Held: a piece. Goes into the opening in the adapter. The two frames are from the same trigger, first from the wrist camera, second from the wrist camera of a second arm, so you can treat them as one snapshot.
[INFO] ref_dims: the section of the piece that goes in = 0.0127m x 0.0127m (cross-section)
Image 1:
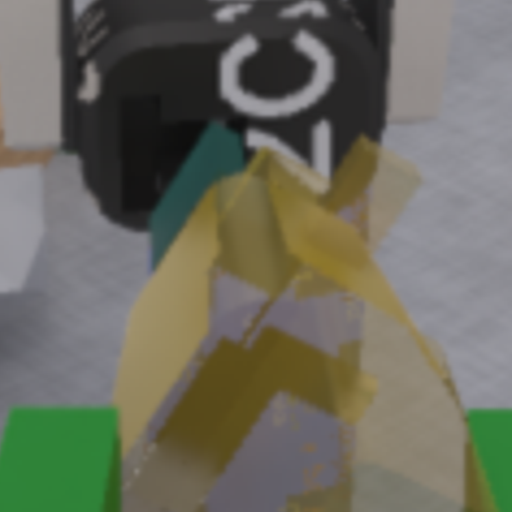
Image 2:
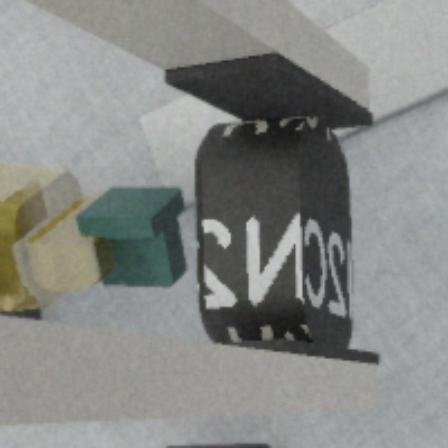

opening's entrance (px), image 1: (183, 151)
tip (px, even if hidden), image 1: (232, 194)
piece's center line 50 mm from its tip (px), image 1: (274, 477)
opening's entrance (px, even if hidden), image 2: (229, 210)
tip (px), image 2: (173, 241)
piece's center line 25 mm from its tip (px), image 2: (26, 238)
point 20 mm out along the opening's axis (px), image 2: (108, 219)
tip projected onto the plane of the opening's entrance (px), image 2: (232, 237)
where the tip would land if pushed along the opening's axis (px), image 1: (219, 156)
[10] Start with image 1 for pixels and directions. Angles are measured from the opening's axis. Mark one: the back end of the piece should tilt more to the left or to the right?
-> right
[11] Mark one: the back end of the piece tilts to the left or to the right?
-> left
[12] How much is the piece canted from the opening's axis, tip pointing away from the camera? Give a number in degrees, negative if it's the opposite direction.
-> 1
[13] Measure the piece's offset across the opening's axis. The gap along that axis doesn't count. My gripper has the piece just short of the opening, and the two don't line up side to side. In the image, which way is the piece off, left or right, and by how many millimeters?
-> Right, 4 mm
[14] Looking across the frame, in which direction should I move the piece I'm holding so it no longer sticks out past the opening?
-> To the left.
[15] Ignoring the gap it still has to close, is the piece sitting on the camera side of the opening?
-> No
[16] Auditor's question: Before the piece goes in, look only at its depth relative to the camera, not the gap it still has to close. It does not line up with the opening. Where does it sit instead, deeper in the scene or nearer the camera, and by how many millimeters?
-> Deeper in the scene, 2 mm
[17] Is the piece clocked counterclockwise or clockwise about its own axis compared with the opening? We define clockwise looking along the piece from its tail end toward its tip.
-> clockwise
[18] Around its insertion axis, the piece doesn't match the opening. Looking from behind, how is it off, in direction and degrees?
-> Clockwise by 32°
